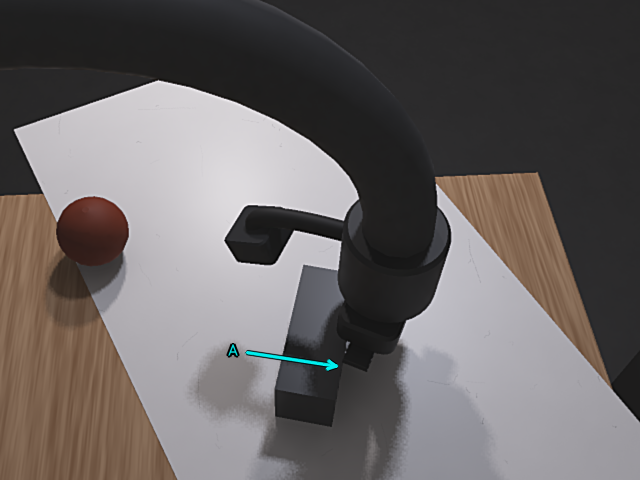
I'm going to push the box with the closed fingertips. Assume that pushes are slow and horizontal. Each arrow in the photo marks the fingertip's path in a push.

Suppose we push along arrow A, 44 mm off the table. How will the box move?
It slides, and turns counterclockwise by about 45° (seen from above).
